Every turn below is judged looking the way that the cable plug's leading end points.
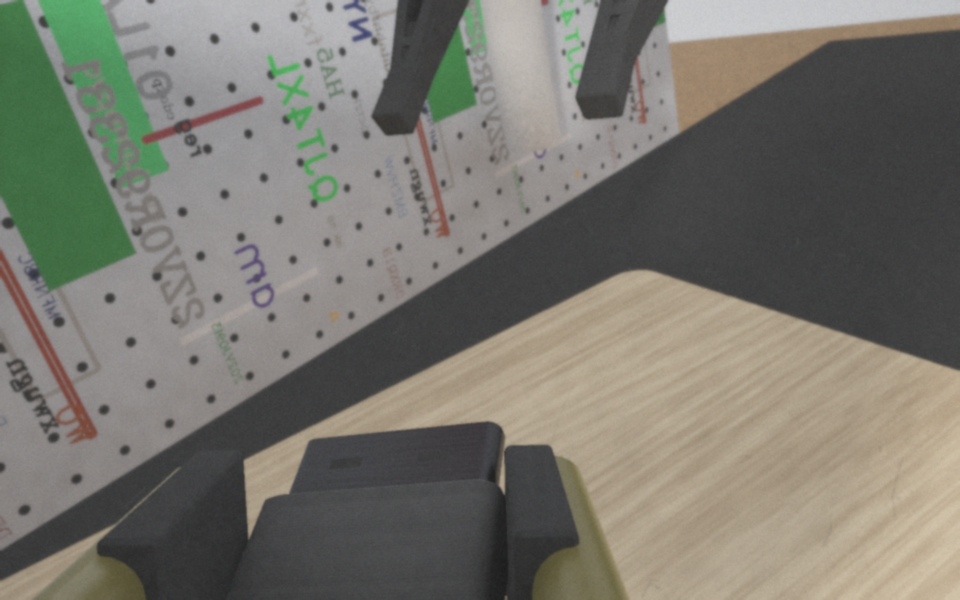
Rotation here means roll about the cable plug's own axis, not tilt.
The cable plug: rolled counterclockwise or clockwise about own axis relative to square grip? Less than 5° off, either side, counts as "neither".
Counterclockwise
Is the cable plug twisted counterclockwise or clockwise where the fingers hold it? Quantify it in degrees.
16° counterclockwise
